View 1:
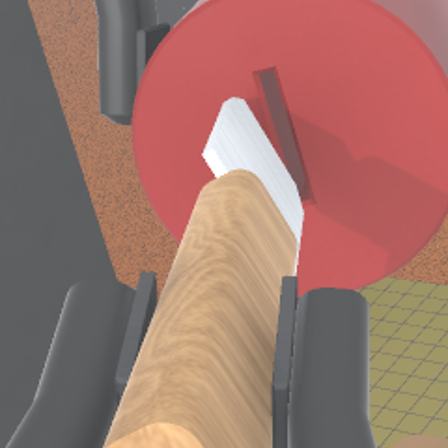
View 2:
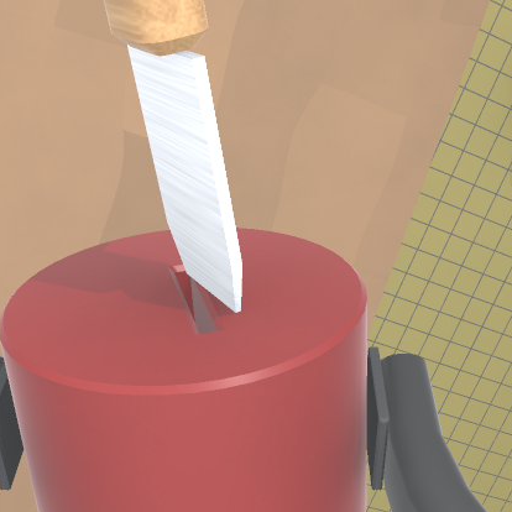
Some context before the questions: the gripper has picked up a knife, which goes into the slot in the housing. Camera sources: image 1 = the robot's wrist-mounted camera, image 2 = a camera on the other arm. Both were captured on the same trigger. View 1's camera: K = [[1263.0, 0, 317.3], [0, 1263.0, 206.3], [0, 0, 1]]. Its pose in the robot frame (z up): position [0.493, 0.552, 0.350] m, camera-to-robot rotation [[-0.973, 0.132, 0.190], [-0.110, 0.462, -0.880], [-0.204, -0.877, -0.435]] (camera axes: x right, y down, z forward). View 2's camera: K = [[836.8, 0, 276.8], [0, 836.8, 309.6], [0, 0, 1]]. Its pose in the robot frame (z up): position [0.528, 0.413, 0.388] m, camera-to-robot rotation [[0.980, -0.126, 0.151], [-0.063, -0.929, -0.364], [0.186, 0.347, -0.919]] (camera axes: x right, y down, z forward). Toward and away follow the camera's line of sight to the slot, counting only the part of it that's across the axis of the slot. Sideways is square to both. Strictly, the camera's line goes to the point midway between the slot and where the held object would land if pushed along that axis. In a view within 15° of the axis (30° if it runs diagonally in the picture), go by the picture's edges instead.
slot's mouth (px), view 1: x=284, y=139
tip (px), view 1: x=268, y=143
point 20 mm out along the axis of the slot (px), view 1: x=263, y=184
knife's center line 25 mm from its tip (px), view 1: x=255, y=193
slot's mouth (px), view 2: x=194, y=295
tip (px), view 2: x=212, y=291
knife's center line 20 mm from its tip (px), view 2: x=185, y=162
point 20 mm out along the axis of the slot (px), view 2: x=180, y=162
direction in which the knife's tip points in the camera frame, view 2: [0.14, 0.86, 0.49]
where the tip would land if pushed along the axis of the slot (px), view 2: x=212, y=292
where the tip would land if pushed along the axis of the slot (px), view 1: x=268, y=143
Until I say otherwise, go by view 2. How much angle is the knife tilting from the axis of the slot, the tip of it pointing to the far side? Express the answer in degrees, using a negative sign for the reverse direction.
2
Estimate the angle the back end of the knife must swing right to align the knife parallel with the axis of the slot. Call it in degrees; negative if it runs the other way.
6
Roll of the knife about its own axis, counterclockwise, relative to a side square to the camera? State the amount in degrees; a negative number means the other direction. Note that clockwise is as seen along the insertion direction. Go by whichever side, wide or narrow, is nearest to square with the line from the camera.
21
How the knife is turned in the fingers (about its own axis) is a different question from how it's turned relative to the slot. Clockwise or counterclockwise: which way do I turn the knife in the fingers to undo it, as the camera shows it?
clockwise
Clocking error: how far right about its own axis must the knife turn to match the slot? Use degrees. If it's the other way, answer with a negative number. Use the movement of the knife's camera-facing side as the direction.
-15
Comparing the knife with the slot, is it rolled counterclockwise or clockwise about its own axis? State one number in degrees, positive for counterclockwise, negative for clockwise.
15
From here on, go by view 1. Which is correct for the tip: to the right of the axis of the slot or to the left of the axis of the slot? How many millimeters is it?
left, 2.0 mm
